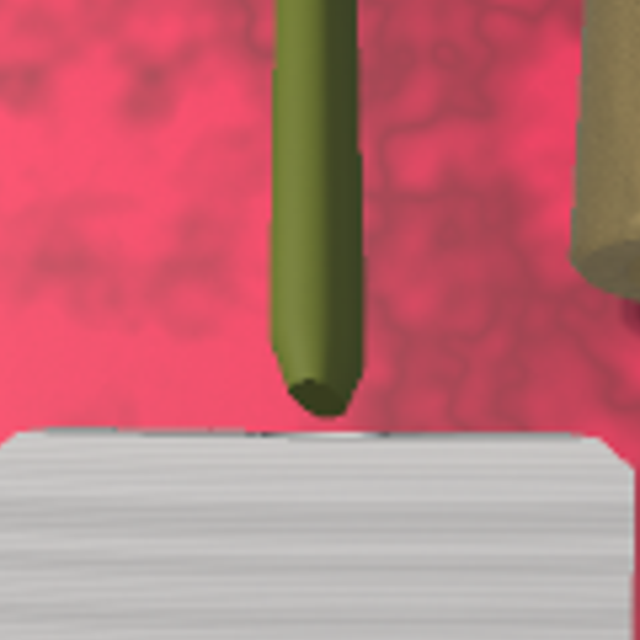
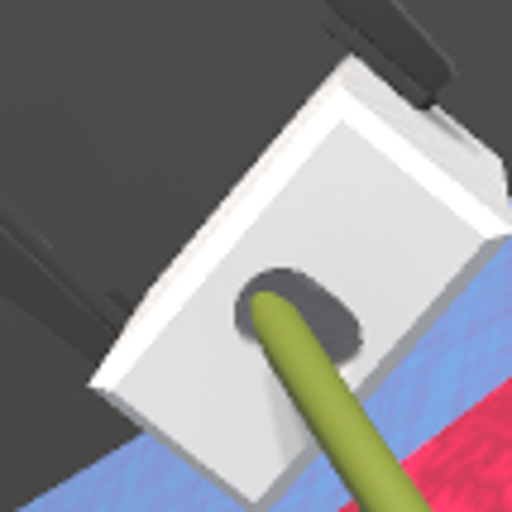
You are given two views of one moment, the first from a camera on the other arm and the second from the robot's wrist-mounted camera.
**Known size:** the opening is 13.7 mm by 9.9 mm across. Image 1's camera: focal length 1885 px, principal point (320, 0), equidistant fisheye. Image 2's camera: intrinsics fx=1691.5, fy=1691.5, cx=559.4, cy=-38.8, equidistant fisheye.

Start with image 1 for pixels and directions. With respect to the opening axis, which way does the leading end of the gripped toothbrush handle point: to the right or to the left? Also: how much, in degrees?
Right, 1 degree
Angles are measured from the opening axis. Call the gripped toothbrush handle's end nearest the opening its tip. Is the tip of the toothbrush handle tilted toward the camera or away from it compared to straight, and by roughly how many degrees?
Toward the camera, 34°
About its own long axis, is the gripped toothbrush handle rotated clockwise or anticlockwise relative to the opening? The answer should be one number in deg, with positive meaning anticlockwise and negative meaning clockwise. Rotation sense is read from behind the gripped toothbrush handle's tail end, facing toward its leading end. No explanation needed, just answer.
-32
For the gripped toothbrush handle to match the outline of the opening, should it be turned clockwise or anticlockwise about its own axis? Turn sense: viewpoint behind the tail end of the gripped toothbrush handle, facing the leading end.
Anticlockwise
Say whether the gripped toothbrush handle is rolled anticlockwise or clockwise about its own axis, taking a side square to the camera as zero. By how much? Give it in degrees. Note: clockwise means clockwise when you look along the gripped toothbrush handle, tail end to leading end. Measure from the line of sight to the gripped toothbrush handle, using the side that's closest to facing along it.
Clockwise, 32 degrees
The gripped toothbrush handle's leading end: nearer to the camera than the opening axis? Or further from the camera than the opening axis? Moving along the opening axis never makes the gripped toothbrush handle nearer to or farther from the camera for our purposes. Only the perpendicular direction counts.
Nearer
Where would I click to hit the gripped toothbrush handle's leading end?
(318, 399)
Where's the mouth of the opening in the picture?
(318, 434)
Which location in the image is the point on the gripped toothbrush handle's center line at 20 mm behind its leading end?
(317, 173)
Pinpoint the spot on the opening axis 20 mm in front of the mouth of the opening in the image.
(320, 146)
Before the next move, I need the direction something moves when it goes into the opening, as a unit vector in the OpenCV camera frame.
[-0.01, 0.98, -0.20]
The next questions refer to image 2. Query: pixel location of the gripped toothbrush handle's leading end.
(266, 310)
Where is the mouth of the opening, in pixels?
(298, 327)
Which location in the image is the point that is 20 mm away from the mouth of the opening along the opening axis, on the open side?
(279, 391)
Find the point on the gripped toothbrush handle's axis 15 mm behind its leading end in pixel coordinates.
(325, 403)
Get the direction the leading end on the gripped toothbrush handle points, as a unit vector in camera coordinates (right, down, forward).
[-0.49, -0.42, 0.77]
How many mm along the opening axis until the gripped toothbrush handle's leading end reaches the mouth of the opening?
2 mm
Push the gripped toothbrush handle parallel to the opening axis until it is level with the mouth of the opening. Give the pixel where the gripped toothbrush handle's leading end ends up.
(268, 303)
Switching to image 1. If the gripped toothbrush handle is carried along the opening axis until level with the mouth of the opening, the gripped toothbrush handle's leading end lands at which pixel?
(318, 436)
